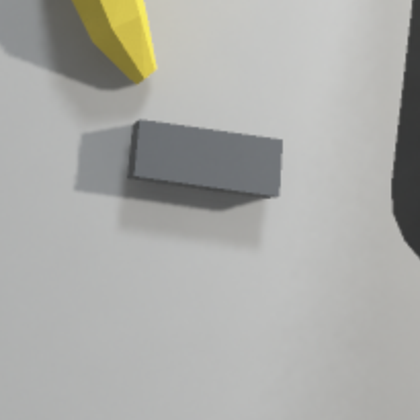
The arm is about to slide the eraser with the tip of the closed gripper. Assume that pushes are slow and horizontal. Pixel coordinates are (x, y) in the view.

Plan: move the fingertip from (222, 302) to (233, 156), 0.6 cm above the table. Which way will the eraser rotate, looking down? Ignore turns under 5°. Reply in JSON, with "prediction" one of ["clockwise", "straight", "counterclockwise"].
{"prediction": "counterclockwise"}
